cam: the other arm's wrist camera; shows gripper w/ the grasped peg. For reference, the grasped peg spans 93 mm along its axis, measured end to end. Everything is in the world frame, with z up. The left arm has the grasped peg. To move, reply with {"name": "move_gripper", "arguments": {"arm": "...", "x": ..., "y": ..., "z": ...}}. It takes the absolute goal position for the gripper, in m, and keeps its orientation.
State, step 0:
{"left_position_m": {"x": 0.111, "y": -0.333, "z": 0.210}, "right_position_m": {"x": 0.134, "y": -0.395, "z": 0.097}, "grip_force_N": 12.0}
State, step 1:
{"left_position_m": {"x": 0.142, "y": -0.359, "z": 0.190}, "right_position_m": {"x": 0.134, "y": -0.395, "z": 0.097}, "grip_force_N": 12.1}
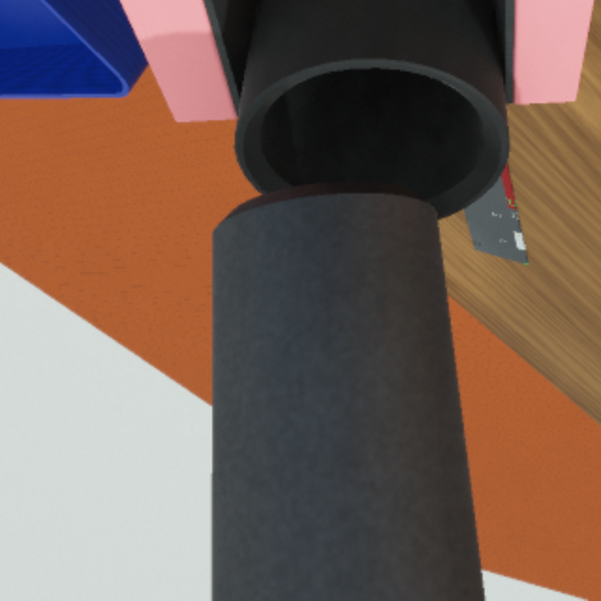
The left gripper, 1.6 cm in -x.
{"name": "move_gripper", "arguments": {"arm": "left", "x": 0.126, "y": -0.359, "z": 0.190}}
